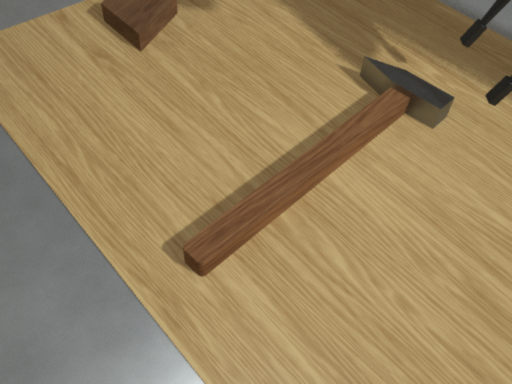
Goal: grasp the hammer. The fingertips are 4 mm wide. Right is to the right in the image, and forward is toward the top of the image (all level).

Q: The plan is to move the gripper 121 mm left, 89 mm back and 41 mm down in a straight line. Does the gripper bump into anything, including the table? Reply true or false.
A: true
